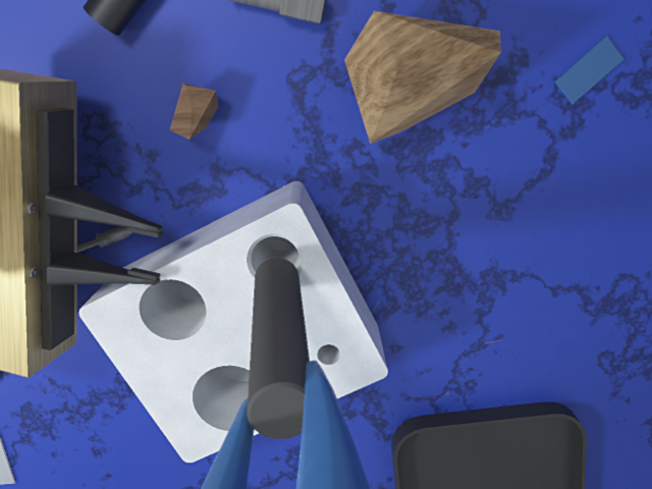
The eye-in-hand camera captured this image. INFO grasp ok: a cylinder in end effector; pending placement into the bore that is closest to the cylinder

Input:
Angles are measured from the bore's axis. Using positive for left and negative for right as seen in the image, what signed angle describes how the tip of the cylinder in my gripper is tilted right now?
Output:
5.1°
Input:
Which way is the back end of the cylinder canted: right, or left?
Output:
It's canted right.
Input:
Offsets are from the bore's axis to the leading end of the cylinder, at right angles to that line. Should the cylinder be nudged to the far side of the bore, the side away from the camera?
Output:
No
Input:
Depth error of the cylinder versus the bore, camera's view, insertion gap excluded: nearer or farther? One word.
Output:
farther
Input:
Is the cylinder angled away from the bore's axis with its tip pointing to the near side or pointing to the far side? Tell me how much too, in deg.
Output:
1.2° to the near side
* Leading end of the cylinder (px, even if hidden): [276, 277]
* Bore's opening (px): [275, 260]
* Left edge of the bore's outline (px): [250, 256]
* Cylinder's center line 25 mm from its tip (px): [277, 299]
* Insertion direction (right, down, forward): [-0.01, -0.32, 0.95]
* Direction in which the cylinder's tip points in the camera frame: [-0.10, -0.35, 0.93]
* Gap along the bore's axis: 10 mm
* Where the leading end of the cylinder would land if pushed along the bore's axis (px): [278, 270]
